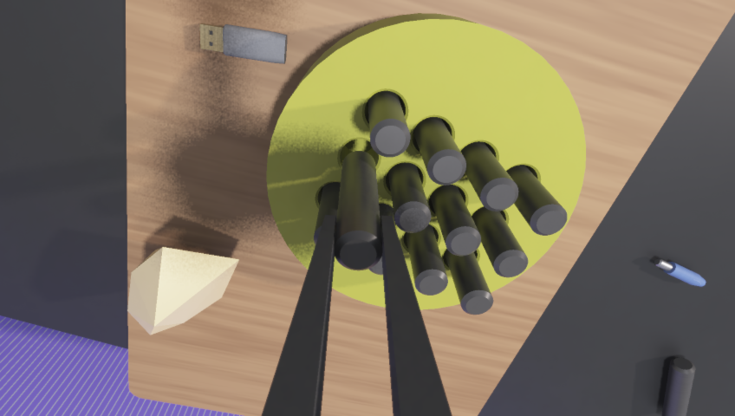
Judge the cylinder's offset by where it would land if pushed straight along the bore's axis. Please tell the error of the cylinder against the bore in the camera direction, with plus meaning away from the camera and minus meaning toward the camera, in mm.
-1 mm

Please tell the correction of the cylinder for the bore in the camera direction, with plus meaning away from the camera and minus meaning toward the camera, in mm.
+1 mm

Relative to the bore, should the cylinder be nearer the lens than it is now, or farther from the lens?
Farther
